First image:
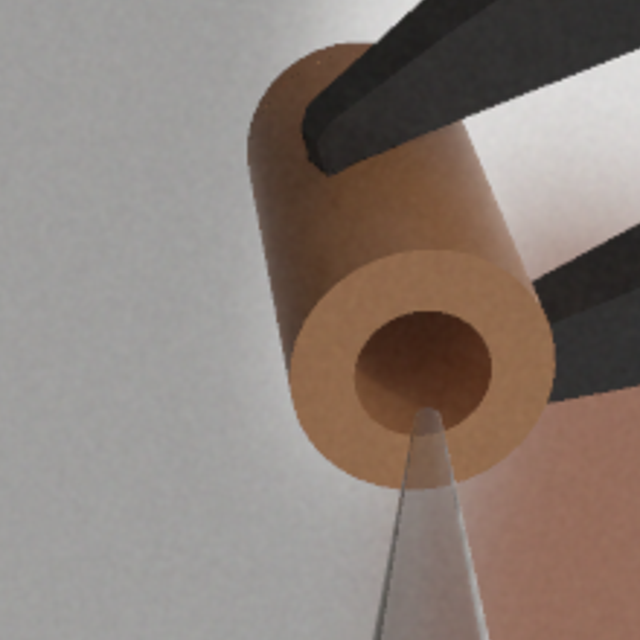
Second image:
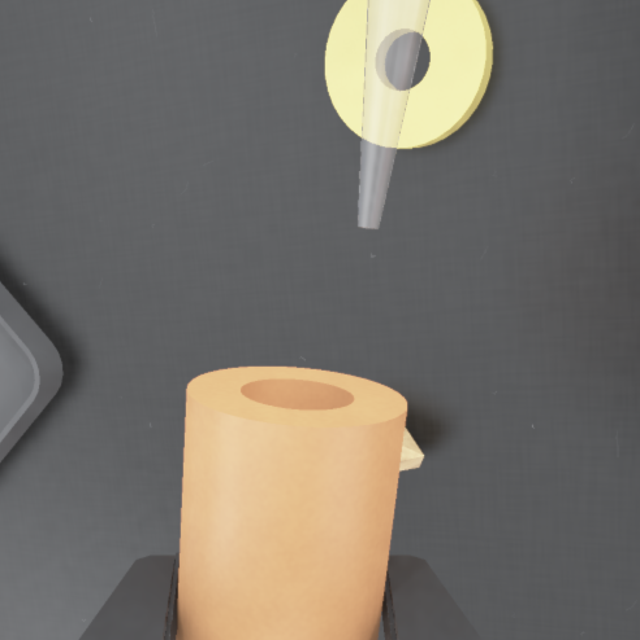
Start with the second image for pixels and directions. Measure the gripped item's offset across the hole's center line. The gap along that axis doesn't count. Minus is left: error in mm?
6.3 mm
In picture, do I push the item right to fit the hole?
No
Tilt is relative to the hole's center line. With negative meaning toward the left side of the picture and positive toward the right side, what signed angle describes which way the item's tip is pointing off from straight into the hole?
-2°
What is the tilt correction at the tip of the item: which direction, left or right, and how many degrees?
Right, 2°
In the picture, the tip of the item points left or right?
left
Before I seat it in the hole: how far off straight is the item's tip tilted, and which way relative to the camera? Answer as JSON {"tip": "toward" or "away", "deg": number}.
{"tip": "toward", "deg": 8}
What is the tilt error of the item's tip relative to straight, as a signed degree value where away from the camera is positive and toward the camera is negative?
-8°
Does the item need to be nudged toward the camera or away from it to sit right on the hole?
Toward it
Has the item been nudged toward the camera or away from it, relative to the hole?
Away from it
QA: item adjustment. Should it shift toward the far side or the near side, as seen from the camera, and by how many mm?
Near side, 1.4 mm
